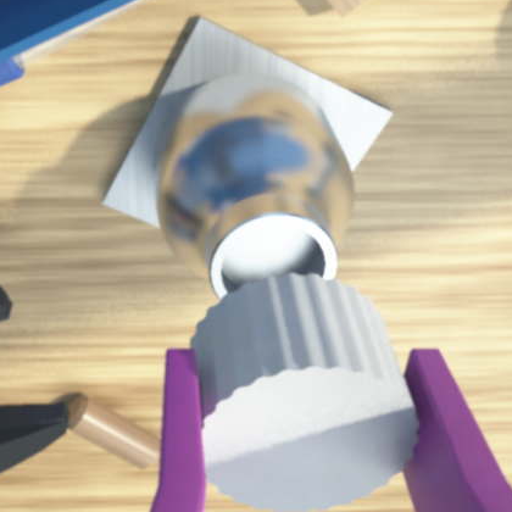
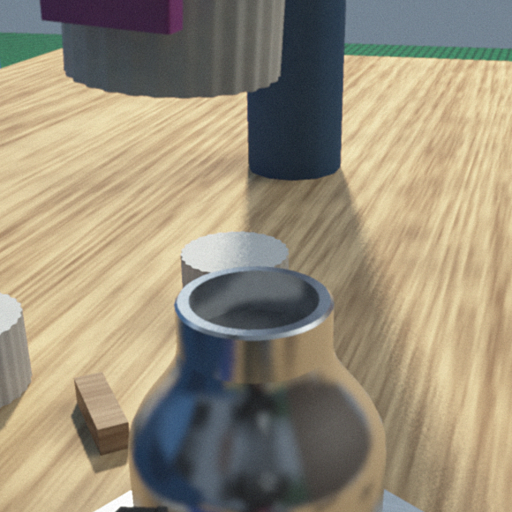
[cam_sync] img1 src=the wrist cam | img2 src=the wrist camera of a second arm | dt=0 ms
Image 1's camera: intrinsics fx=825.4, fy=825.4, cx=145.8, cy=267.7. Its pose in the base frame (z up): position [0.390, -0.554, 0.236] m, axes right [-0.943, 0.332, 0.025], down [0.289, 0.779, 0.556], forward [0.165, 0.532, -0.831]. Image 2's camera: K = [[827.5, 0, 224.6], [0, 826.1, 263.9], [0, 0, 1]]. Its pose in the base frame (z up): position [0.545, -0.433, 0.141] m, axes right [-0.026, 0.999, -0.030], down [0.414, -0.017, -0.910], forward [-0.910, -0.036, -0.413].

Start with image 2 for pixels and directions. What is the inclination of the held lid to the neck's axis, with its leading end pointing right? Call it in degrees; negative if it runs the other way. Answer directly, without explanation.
-4
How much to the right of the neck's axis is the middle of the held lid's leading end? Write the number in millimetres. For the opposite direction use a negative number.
-13.8
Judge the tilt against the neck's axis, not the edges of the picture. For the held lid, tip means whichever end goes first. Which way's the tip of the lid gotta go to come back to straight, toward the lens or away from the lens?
Toward
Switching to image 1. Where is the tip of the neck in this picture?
[273, 269]
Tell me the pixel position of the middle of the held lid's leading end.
[286, 350]
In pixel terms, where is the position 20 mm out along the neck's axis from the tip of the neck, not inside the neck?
[286, 317]
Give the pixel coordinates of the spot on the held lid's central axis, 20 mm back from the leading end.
[303, 428]
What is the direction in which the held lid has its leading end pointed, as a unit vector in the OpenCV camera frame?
[-0.01, -0.62, 0.79]
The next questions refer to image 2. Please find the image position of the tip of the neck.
[253, 298]
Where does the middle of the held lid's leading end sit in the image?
[172, 69]
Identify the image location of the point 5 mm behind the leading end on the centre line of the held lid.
[173, 41]
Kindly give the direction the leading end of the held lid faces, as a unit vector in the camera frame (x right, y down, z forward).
[-0.03, 0.89, 0.45]
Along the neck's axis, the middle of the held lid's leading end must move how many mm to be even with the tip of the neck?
46.7 mm
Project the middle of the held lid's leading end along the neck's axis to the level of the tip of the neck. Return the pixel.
[185, 301]
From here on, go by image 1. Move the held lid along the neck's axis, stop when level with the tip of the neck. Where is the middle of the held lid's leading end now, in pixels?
[254, 227]
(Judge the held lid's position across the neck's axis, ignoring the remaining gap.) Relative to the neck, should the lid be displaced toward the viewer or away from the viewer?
Away from the viewer
